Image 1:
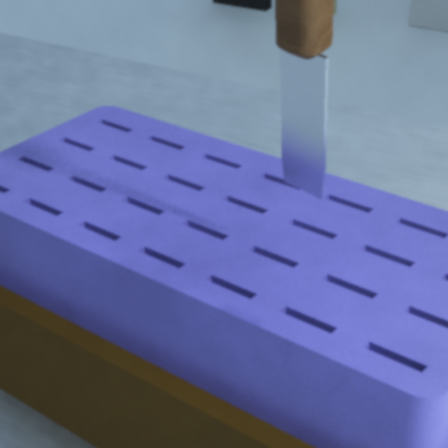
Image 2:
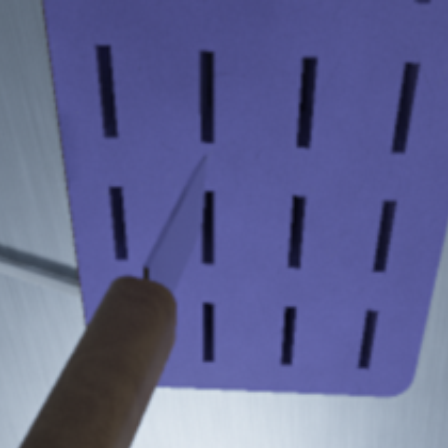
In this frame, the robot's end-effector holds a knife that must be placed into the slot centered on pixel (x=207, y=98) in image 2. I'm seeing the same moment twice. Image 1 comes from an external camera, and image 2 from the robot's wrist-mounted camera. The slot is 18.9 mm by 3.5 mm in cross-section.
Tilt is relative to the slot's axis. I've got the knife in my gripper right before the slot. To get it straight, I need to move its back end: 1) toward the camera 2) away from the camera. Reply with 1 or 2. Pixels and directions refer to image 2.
1

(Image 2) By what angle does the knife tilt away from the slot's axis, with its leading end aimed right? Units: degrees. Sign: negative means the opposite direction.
+8

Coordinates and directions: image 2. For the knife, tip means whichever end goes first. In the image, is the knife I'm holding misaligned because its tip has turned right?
Yes

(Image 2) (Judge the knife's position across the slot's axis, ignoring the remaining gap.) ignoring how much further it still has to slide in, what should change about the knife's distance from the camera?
make it closer

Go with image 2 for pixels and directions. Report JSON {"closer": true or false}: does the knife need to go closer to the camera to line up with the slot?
{"closer": true}
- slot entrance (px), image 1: x=273, y=256
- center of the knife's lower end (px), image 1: x=303, y=189
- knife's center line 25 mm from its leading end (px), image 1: x=303, y=122
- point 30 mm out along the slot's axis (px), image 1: x=275, y=176
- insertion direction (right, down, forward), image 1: [0.04, 0.82, 0.57]
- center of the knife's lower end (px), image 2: x=203, y=191
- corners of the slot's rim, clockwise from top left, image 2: x=199, y=50, x=214, y=51, x=214, y=143, x=200, y=142
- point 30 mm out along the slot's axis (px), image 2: x=199, y=142
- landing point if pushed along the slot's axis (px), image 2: x=209, y=147
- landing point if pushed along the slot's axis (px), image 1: x=299, y=265

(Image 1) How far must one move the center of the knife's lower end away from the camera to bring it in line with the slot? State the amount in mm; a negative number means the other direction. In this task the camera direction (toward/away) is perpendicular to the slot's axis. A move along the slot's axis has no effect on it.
+5.4
